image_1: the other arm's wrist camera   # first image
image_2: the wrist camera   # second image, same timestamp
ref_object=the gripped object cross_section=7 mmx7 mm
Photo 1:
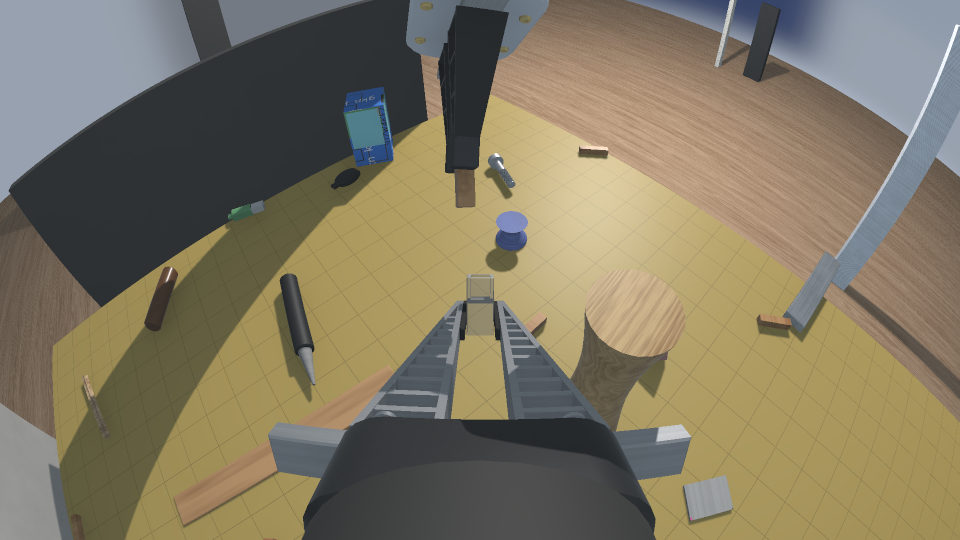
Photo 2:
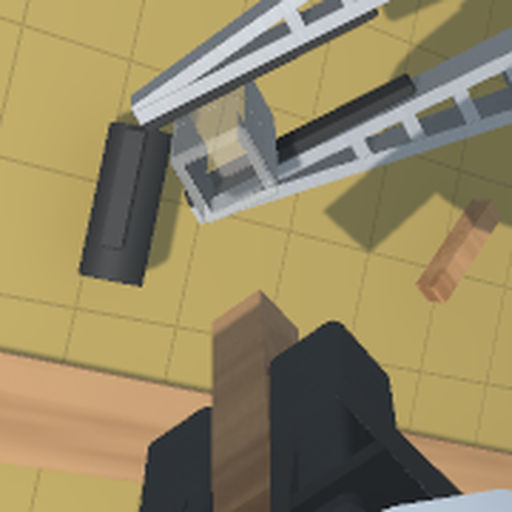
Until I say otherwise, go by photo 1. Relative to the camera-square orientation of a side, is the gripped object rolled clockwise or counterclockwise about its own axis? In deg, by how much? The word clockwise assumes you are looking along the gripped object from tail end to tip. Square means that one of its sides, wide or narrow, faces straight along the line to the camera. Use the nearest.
9.9° counterclockwise
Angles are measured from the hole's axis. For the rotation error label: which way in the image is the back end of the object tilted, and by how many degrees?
Left, 2.5°
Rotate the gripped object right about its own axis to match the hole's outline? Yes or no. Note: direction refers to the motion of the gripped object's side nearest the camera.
no
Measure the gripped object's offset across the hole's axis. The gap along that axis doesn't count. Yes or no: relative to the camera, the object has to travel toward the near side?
No
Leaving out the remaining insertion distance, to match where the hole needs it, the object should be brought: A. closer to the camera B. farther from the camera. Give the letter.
B
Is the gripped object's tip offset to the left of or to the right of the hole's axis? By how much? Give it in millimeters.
6 mm left
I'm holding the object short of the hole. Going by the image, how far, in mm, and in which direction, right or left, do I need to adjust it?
6 mm, right
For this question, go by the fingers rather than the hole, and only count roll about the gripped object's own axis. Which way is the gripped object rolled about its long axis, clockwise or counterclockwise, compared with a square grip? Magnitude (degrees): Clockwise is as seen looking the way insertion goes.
0.0°
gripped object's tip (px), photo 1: [465, 207]
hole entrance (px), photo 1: [480, 275]
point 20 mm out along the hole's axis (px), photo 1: [480, 226]
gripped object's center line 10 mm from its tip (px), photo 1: [464, 182]
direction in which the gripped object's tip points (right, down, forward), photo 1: [0.04, 0.99, 0.10]
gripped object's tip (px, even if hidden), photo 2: [254, 323]
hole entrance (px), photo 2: [224, 177]
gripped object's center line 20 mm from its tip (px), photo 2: [260, 434]
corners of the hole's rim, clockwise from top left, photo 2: [183, 165], [238, 139], [265, 189], [212, 213]
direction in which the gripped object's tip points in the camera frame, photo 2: [-0.04, -0.46, 0.89]
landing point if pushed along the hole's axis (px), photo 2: [252, 212]
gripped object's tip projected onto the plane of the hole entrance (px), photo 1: [465, 275]
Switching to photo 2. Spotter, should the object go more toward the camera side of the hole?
Yes
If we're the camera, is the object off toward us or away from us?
away from us
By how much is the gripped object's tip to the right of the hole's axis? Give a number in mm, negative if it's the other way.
4
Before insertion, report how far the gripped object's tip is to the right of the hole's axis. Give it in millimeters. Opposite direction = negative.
4
